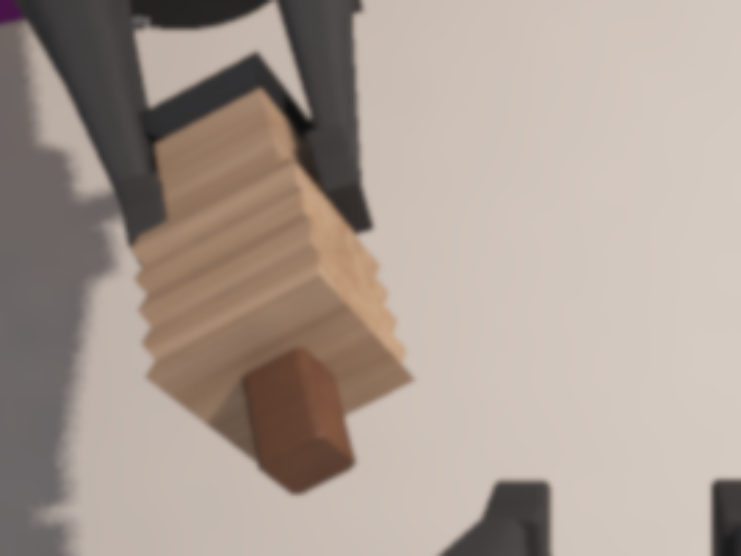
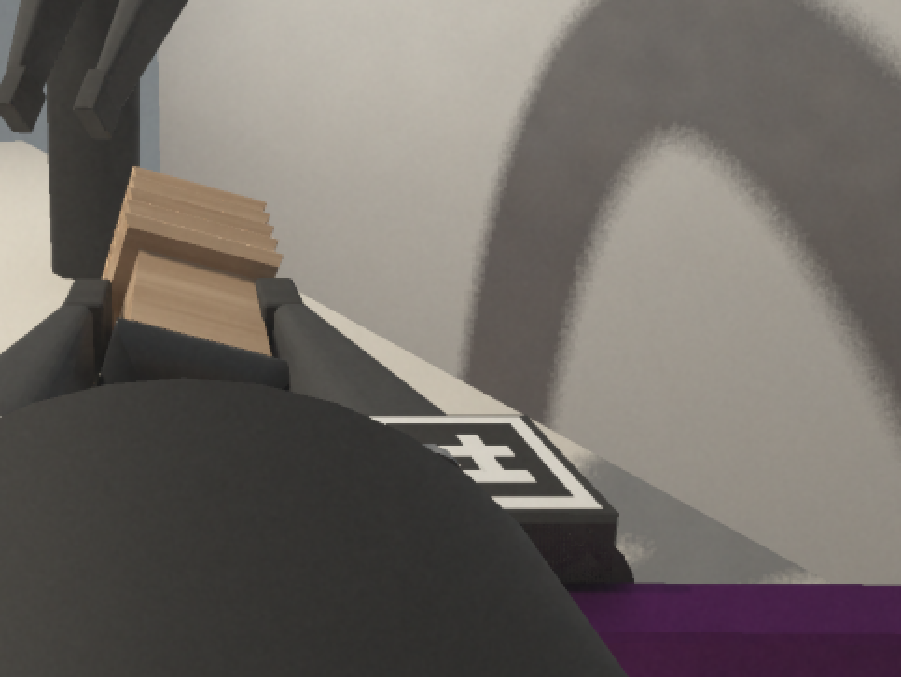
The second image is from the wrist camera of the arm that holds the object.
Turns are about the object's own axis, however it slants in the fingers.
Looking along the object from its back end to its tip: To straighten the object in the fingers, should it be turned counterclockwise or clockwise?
Counterclockwise

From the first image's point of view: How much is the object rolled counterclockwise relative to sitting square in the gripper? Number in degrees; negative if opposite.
17

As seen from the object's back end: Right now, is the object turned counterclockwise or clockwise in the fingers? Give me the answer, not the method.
Clockwise

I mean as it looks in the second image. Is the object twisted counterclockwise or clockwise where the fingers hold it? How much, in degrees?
Clockwise, 17°
